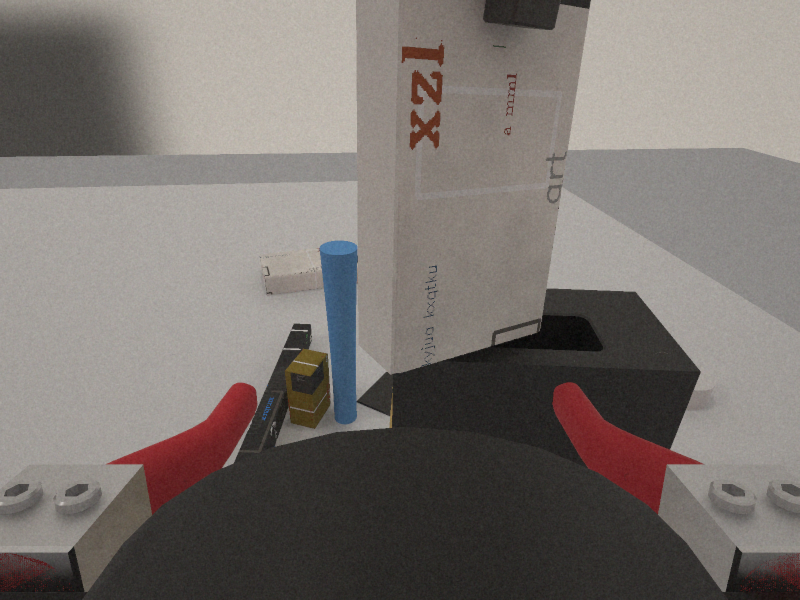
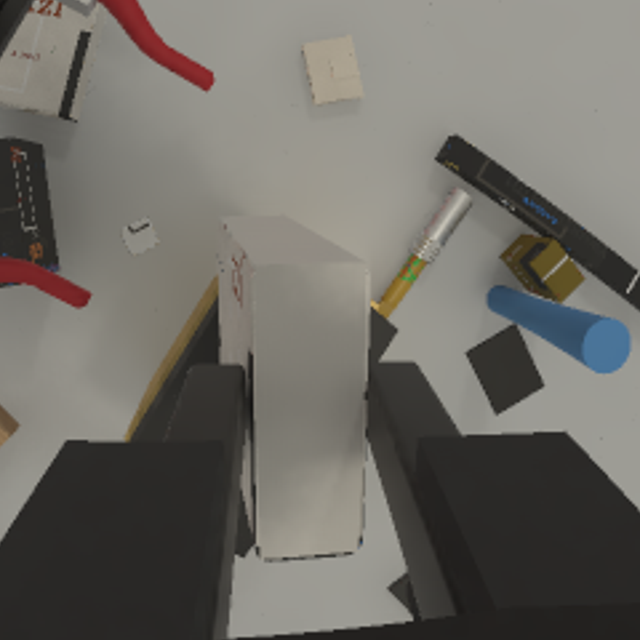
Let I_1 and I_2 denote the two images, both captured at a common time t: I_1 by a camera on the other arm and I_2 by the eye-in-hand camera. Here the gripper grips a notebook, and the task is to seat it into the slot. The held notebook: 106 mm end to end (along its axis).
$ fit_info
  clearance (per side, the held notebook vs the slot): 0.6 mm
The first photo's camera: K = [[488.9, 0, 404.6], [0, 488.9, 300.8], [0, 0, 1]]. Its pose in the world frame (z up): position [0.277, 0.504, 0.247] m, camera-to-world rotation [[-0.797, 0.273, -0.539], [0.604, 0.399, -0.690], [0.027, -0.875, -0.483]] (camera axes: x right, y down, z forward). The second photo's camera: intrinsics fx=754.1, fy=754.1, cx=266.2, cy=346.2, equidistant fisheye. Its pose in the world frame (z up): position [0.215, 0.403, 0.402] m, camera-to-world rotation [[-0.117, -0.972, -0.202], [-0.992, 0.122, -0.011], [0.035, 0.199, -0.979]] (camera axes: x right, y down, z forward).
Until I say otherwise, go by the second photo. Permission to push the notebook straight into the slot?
Not yet. Tilt the notebook's tail end 5° to the left and 3° toward the top of the picture, pivoting on its leading end. Turn it 33° clockwise, as seen from its tail end. Move the notebook 1.1 mm to the left and 24.0 mm toward the bottom of the picture. Then push it straight in.
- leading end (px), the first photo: x=454, y=337
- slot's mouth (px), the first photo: x=508, y=328
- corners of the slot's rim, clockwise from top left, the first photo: x=421, y=308, x=586, y=315, x=606, y=350, x=421, y=343
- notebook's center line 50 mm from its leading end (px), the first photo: x=465, y=190
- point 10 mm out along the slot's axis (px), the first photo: x=512, y=304
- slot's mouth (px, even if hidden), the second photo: x=250, y=379
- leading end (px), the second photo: x=253, y=311
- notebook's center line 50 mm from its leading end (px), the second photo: x=273, y=349
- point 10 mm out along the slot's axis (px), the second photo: x=251, y=386
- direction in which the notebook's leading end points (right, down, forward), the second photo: [-0.12, -0.25, 0.96]
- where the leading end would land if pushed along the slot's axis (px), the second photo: x=253, y=309
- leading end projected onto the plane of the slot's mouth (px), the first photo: x=453, y=344
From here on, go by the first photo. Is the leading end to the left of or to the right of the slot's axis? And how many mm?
left, 18.6 mm
